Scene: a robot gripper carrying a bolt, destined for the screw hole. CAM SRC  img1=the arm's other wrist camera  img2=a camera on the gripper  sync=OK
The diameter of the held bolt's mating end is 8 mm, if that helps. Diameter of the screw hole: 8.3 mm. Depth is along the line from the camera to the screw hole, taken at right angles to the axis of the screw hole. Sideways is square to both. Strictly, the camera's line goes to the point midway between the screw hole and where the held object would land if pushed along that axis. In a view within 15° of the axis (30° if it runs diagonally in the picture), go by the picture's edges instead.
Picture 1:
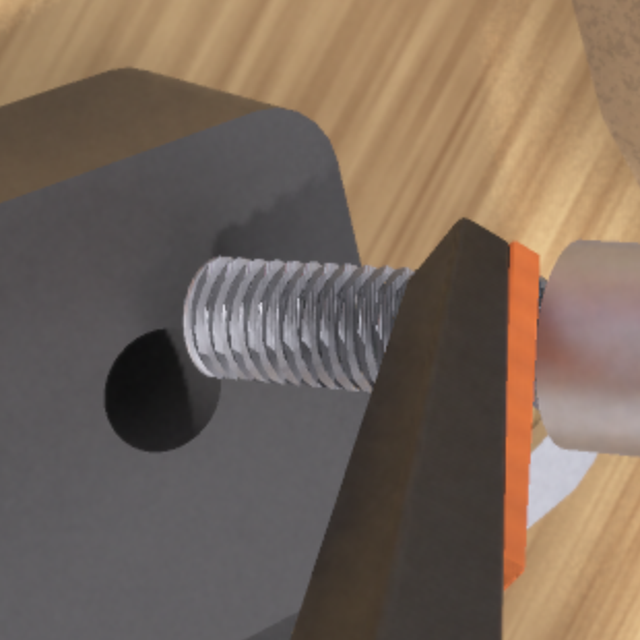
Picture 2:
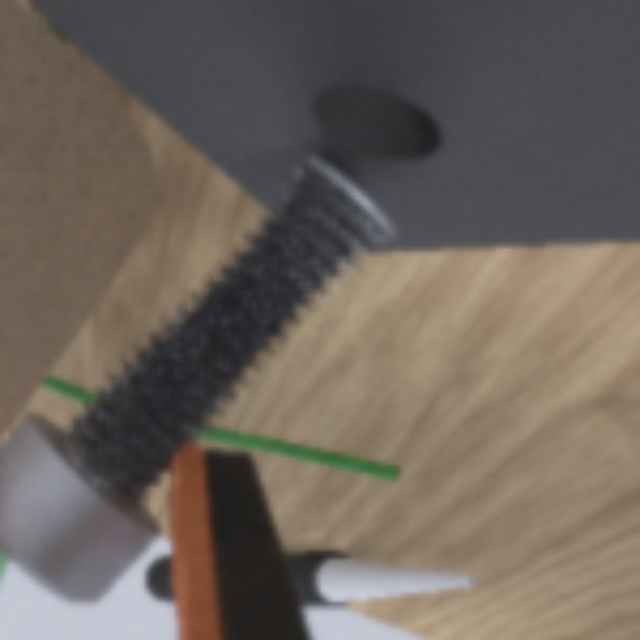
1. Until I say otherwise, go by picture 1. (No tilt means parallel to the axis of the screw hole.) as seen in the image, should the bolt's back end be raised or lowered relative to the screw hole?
it should be lowered.
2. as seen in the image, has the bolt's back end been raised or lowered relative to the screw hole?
it's been raised.
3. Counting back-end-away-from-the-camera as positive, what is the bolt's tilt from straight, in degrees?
24 degrees
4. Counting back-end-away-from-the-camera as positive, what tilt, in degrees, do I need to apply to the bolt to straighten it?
-24 degrees
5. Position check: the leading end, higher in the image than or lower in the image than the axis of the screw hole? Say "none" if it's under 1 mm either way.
Higher
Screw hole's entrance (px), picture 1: (163, 390)
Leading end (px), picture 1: (215, 317)
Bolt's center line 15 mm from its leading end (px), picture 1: (425, 333)
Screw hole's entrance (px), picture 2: (376, 124)
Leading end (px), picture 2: (353, 191)
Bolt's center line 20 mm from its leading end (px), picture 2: (144, 419)
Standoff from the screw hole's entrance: 2 mm
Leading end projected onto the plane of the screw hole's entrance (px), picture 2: (364, 165)
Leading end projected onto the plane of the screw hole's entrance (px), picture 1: (200, 310)
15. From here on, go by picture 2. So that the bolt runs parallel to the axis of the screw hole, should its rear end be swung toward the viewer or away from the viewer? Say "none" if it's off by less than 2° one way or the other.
Toward
